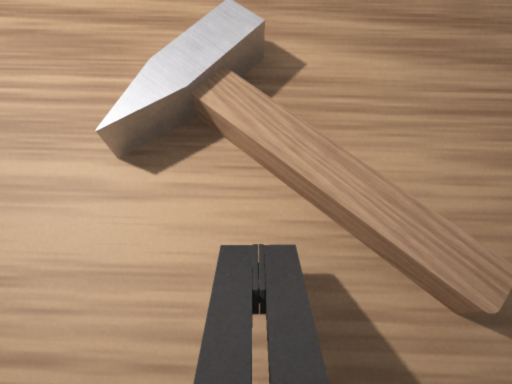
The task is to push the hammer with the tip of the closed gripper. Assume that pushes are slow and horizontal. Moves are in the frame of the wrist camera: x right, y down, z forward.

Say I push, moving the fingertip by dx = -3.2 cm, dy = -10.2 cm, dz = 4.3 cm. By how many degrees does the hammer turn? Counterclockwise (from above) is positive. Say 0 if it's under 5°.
19

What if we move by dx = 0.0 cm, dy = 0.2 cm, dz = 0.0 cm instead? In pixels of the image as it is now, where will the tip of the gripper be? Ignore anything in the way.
[258, 258]
